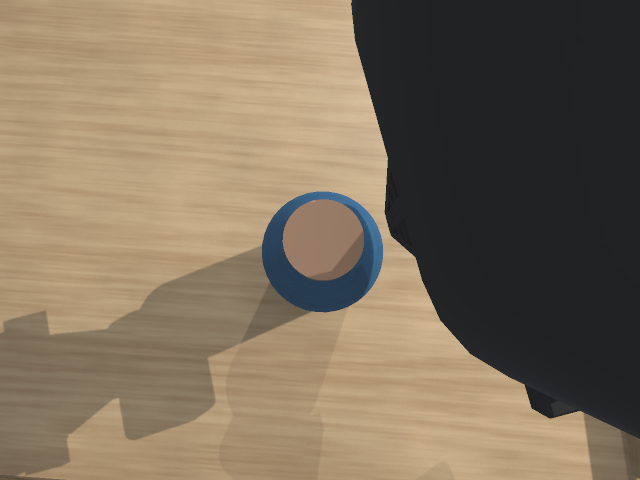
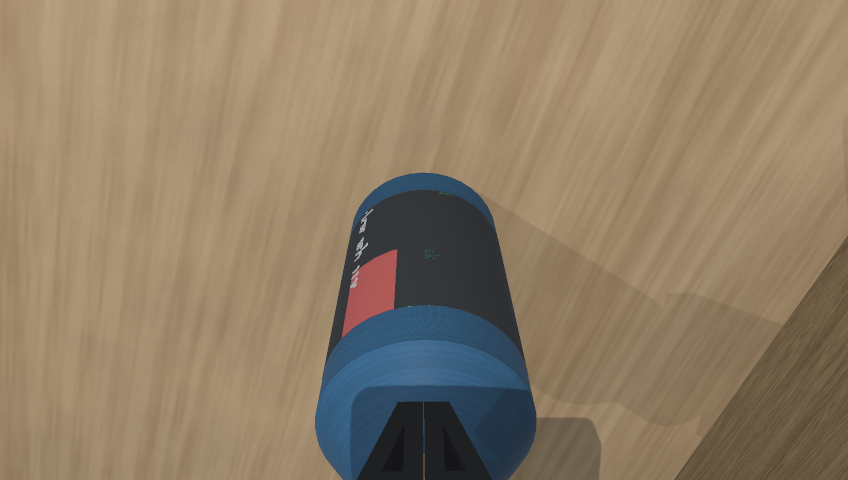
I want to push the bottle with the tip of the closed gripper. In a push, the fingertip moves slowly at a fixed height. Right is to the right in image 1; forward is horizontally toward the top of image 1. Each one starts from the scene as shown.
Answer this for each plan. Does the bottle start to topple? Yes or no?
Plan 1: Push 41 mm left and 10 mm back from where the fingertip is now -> Yes
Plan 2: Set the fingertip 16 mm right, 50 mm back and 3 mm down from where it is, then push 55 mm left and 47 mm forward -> Yes
